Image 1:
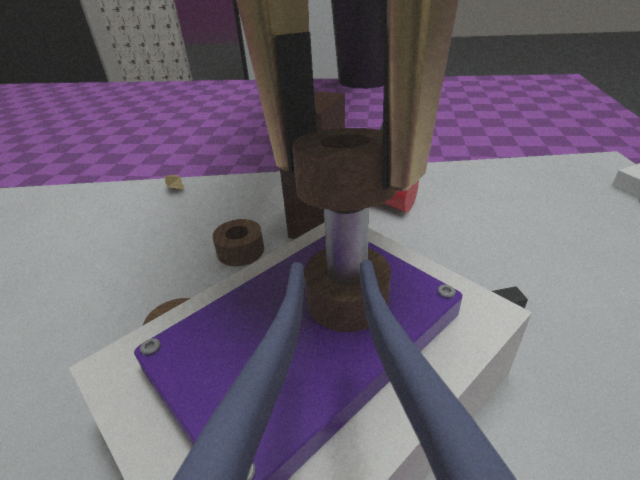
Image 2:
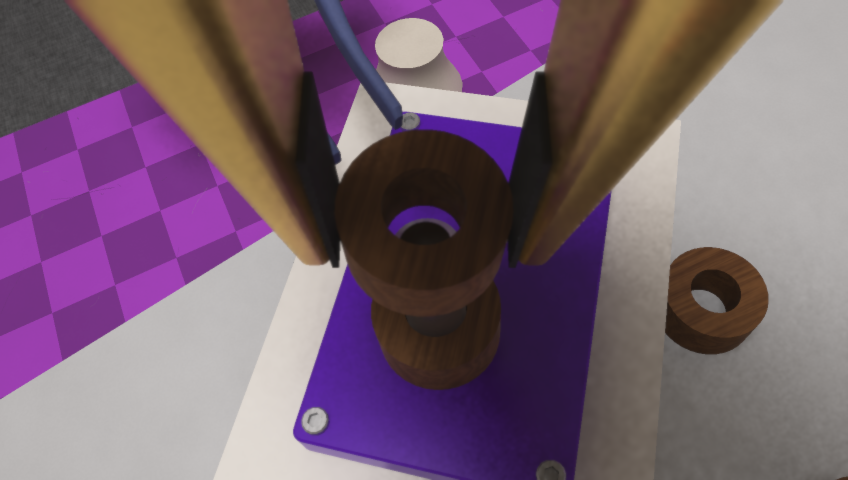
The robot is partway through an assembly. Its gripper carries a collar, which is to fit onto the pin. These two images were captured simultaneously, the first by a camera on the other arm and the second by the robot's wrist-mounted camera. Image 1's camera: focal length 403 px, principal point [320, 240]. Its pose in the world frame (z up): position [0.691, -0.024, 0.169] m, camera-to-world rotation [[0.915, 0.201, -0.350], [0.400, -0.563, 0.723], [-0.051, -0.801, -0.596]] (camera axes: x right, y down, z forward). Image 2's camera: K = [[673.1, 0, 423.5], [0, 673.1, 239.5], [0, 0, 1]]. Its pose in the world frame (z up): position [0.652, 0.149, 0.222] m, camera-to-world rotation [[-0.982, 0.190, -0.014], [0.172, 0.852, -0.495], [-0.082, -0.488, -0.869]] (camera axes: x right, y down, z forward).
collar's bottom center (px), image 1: [346, 189]
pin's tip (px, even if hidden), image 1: [346, 196]
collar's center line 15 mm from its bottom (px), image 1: [345, 143]
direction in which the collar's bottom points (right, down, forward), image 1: [0.06, 0.87, 0.48]
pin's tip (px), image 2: [424, 244]
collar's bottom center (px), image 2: [424, 240]
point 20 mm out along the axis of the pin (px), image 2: [415, 190]
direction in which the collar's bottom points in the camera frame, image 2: [0.00, 0.39, 0.92]
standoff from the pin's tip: 2.2 mm
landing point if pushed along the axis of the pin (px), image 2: [424, 245]
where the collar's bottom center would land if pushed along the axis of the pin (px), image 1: [346, 195]
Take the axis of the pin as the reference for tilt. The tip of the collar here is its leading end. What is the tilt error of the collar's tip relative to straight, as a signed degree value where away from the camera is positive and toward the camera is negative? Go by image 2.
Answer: +7°
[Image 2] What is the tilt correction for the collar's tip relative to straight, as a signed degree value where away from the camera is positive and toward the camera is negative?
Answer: -7°
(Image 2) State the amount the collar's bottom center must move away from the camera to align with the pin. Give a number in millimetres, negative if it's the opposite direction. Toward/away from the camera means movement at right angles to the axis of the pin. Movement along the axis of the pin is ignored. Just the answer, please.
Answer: 0.2
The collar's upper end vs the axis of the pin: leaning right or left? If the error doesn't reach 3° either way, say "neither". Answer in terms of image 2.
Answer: right
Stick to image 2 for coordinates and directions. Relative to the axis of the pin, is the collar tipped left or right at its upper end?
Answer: right
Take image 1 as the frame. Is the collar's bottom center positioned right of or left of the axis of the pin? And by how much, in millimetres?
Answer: right, 0.1 mm
